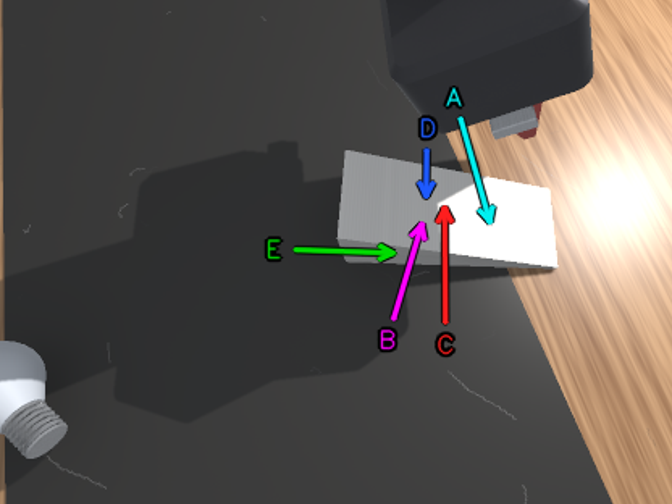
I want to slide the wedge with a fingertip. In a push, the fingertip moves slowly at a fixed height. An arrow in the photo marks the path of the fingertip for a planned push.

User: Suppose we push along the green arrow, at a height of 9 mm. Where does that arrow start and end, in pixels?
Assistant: From (295, 249) to (393, 252)

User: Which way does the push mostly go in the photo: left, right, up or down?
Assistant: right

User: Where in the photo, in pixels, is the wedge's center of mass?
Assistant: (422, 215)

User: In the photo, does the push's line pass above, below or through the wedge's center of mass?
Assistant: Below it

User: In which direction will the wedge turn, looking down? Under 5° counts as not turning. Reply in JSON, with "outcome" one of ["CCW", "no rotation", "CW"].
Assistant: {"outcome": "CCW"}
